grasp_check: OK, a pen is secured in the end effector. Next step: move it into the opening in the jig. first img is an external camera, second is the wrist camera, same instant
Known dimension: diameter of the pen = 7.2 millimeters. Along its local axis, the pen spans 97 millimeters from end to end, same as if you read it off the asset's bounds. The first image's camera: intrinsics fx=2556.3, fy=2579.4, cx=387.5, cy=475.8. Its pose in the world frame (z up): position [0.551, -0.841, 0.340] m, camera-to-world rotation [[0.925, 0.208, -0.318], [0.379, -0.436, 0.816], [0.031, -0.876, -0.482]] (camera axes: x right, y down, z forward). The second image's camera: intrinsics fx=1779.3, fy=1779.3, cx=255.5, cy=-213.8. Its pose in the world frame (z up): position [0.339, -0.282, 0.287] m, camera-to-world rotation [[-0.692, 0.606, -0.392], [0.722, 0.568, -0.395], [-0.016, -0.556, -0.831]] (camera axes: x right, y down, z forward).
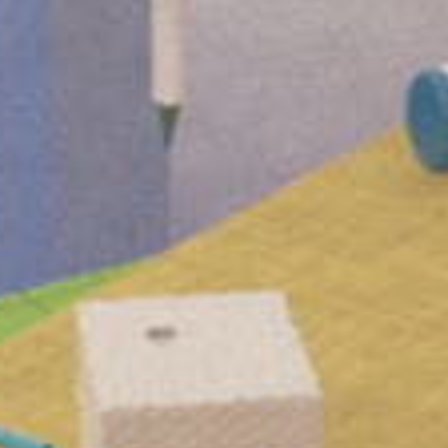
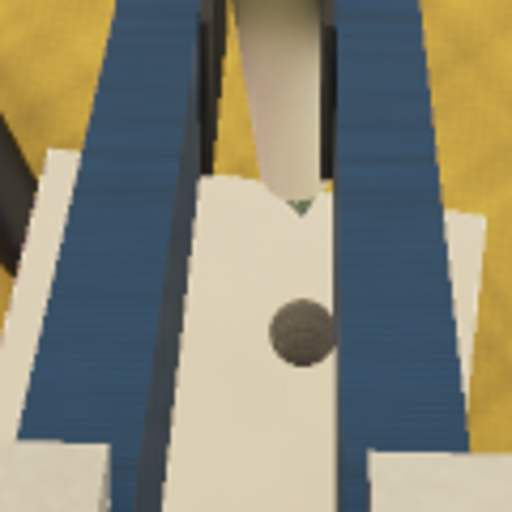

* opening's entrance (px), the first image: (160, 333)
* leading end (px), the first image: (168, 150)
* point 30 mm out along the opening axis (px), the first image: (159, 221)
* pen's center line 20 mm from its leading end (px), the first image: (169, 71)
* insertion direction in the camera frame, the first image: [-0.03, 0.88, 0.48]
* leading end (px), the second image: (301, 213)
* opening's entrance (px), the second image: (302, 332)
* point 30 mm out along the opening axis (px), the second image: (304, 251)
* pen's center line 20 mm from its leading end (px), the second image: (293, 139)
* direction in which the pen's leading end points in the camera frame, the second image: [0.06, 0.55, 0.83]
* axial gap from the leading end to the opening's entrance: 48.1 mm
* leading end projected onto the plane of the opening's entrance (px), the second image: (299, 350)
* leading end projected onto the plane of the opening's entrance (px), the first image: (170, 333)
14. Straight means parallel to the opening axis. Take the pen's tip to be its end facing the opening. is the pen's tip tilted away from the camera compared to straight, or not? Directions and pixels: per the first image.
yes
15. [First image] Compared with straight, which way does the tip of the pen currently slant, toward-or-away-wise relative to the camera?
Away from the camera
